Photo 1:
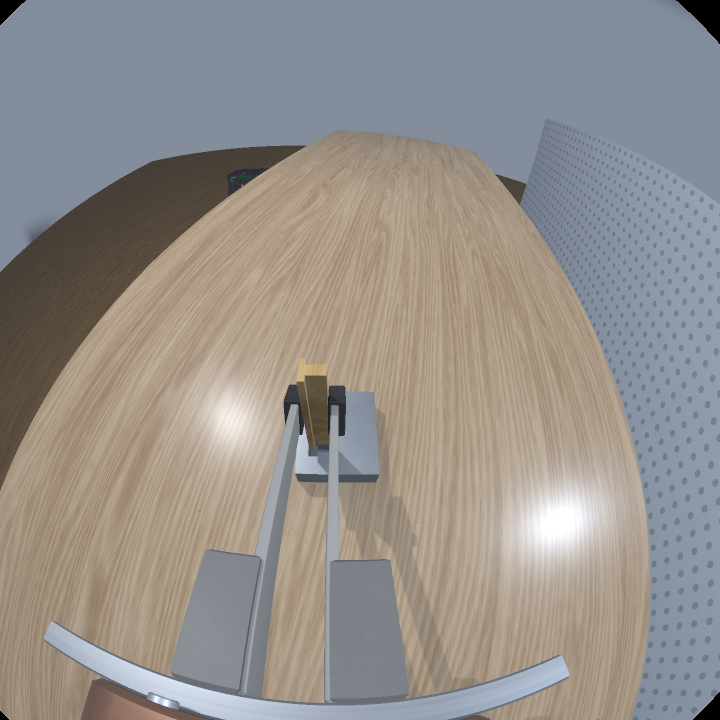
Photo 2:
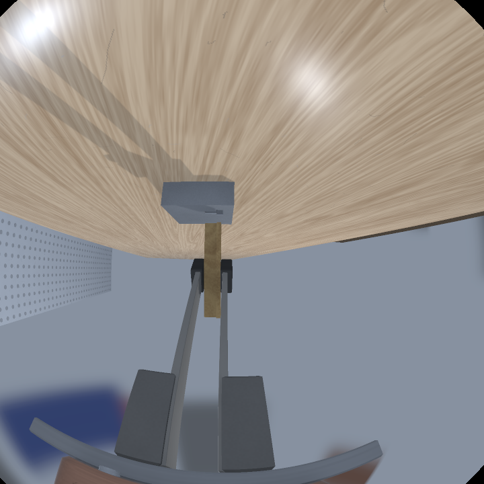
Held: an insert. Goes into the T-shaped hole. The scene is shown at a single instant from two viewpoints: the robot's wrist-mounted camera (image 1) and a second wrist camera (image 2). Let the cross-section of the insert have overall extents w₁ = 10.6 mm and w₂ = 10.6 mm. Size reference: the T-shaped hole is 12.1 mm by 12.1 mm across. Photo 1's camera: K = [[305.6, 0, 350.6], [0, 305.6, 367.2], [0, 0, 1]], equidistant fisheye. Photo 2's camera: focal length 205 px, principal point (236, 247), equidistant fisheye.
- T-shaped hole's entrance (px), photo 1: (320, 445)
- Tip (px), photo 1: (319, 439)
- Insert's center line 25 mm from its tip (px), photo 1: (317, 417)
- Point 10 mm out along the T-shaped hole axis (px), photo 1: (319, 438)
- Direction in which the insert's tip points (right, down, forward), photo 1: [-0.04, 0.61, 0.79]
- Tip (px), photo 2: (213, 224)
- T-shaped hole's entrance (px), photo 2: (213, 212)
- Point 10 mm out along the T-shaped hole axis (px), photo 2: (213, 227)
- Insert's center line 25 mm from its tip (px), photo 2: (212, 261)
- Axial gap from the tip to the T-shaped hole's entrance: 8 mm
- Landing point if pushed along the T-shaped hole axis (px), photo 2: (213, 212)
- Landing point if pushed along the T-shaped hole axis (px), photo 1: (320, 445)
